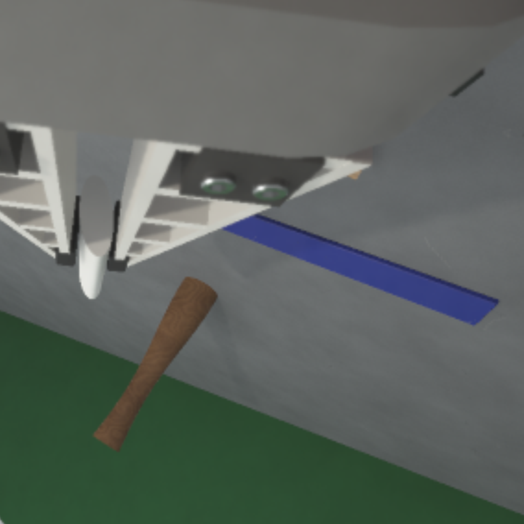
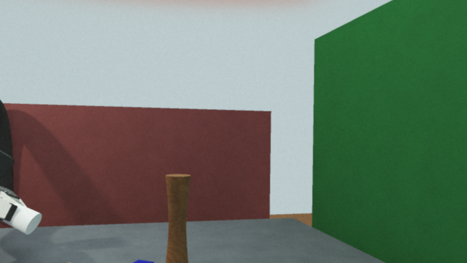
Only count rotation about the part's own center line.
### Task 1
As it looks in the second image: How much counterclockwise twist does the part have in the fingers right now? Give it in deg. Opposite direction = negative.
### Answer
-10.1
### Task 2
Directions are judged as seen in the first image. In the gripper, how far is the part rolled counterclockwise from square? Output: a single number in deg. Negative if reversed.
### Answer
10.1
